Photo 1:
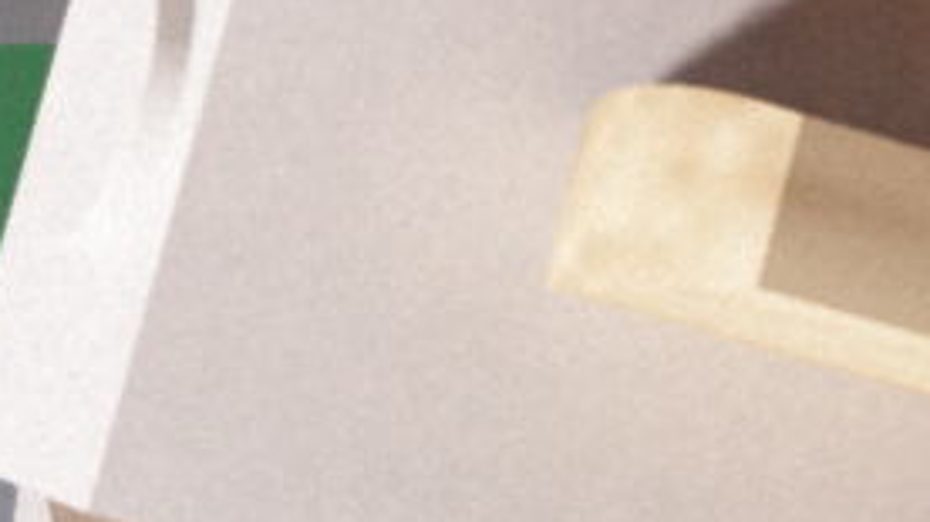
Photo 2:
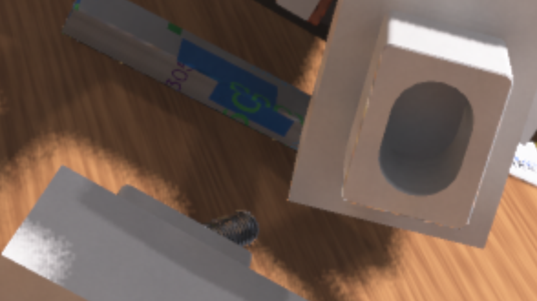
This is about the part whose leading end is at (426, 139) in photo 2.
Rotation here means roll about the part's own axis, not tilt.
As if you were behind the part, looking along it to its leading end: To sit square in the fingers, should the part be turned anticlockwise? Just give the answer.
yes

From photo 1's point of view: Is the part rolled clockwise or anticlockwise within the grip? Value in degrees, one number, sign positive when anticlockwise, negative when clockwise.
-16

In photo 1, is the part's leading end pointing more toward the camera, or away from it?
away

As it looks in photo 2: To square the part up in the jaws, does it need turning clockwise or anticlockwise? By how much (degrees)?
16° clockwise

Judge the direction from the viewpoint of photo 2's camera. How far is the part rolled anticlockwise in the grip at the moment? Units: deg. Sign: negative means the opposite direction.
16
